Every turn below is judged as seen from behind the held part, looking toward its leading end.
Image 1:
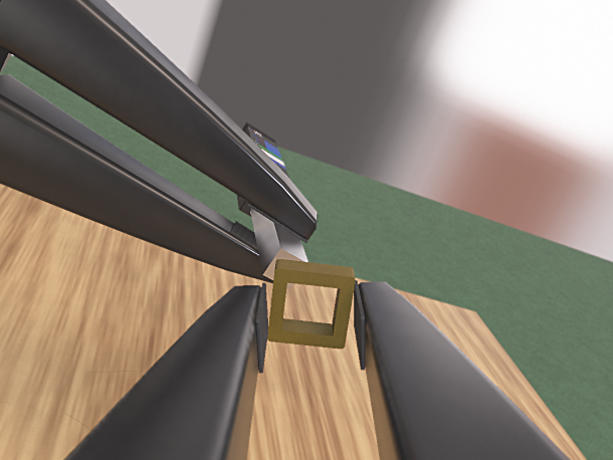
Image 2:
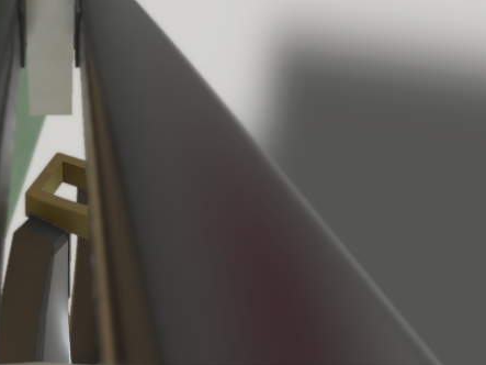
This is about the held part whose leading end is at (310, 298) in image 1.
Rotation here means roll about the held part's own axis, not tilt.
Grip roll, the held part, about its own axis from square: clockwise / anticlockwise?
clockwise
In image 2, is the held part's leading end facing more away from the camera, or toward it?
toward
